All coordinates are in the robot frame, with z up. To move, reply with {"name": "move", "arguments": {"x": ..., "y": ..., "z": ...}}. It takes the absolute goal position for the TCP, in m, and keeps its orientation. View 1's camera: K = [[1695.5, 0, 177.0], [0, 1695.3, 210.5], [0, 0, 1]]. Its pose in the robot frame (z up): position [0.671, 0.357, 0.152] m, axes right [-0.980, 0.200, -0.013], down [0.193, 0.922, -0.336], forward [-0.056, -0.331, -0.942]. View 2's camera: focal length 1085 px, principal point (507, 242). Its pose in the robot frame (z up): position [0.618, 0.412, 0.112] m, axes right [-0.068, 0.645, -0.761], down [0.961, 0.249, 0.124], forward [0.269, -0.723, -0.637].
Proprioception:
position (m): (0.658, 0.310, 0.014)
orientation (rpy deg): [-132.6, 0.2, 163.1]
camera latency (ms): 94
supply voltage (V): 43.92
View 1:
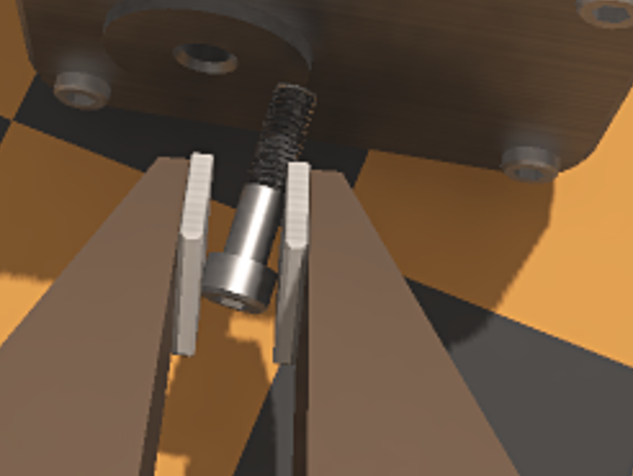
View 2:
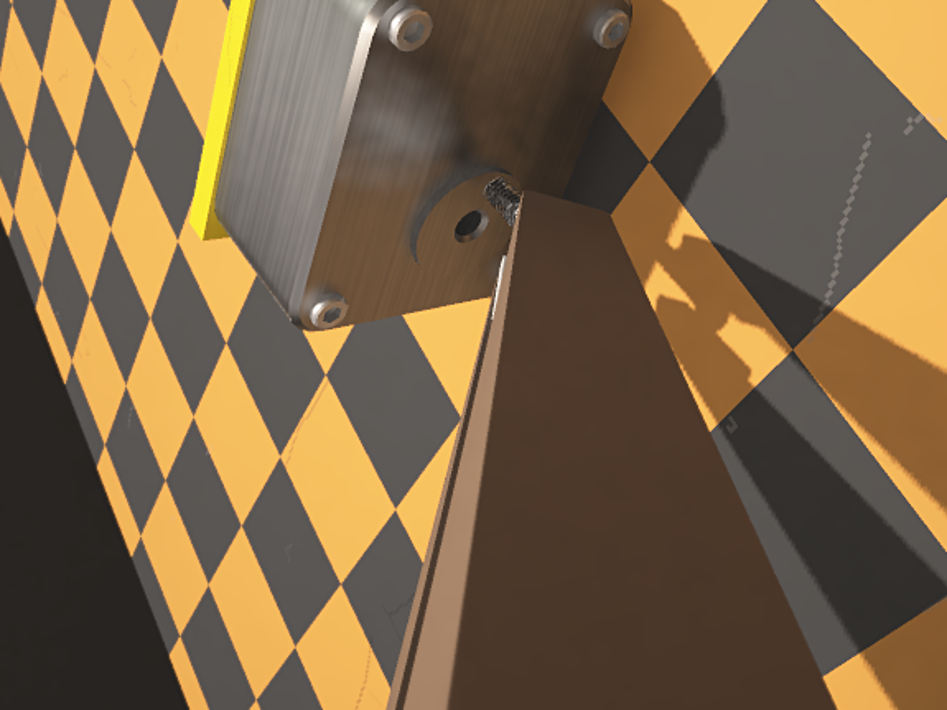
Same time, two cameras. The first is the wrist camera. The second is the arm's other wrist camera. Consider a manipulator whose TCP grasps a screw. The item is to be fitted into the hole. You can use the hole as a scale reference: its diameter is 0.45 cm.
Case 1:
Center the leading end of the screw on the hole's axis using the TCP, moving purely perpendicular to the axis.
{"name": "move", "arguments": {"x": 0.666, "y": 0.307, "z": 0.013}}
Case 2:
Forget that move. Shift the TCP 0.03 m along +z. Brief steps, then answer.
Now at (0.658, 0.310, 0.014)
Move by (0.000, 0.000, 0.030)
x: 0.658 + 0.000 = 0.658
y: 0.310 + 0.000 = 0.310
z: 0.014 + 0.030 = 0.044
So: {"name": "move", "arguments": {"x": 0.658, "y": 0.310, "z": 0.044}}
